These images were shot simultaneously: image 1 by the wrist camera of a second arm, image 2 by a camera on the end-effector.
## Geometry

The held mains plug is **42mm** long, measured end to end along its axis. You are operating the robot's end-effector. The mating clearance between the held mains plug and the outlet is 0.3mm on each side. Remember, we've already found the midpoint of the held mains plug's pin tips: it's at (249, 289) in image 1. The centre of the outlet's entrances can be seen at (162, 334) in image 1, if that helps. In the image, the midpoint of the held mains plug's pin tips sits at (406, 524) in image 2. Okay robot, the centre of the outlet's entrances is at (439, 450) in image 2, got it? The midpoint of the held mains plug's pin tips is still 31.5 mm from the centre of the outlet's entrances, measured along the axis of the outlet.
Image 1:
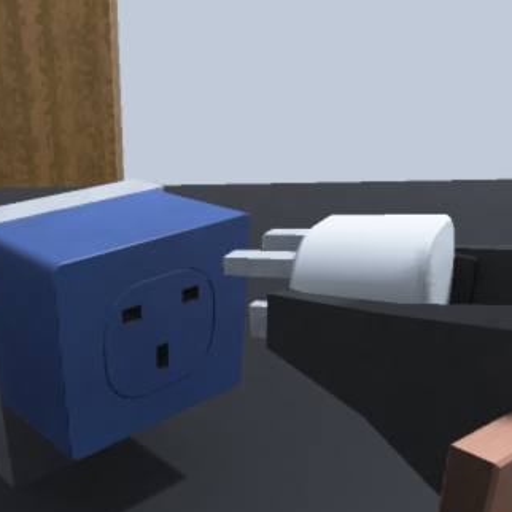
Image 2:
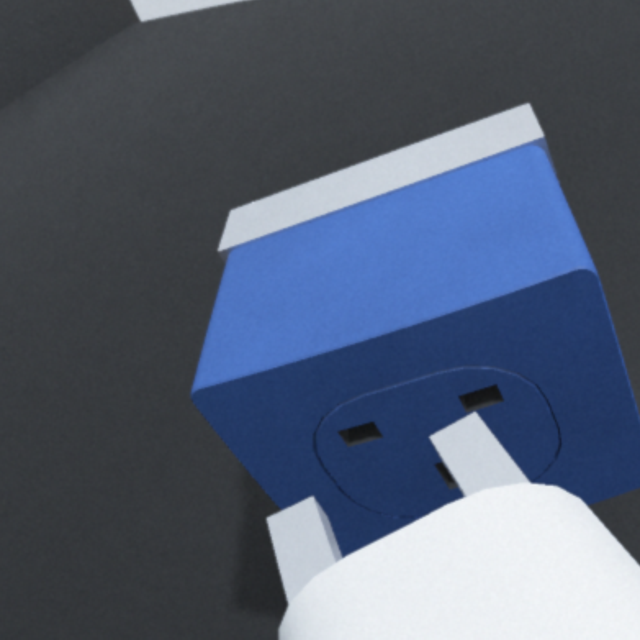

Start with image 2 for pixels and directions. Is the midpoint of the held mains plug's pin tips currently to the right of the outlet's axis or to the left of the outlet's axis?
Left

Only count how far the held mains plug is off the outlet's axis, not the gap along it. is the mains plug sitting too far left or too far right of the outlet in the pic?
too far left

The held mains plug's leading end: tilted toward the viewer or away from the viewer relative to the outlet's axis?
Away

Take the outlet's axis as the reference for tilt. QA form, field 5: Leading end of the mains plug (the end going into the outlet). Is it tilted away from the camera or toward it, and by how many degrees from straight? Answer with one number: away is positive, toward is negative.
13°

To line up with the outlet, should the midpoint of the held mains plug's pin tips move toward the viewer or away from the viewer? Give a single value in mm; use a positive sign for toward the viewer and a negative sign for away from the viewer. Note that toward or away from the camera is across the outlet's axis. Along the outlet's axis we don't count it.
-22.2

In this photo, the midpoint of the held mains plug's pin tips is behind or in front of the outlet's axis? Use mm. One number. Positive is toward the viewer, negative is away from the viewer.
22.2

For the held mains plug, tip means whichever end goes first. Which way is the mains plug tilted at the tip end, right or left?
Left
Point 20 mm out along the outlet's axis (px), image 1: (209, 358)
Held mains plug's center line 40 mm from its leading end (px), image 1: (427, 300)
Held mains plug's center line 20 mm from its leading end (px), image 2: (463, 632)
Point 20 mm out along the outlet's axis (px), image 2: (449, 541)
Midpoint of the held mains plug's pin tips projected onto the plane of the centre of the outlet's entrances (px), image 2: (397, 362)
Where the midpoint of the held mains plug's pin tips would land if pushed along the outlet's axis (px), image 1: (165, 258)

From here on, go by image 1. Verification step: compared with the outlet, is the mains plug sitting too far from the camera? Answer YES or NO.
NO

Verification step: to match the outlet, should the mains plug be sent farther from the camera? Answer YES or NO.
YES

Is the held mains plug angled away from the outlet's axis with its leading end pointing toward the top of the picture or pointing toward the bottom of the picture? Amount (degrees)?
Down, 16 degrees

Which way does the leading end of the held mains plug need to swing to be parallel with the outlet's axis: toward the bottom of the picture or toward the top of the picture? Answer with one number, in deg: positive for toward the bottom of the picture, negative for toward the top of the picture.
-16
